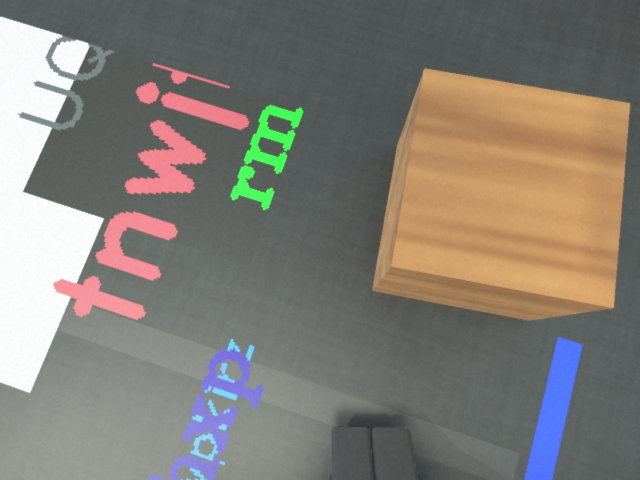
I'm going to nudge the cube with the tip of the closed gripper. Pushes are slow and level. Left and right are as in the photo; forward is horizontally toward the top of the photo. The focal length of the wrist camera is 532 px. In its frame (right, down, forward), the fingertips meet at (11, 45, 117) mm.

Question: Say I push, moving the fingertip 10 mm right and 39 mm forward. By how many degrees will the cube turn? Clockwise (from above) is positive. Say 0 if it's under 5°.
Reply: 7

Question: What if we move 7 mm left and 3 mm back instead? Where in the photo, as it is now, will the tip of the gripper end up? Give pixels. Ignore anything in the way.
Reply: (338, 459)

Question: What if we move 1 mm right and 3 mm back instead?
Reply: (376, 456)
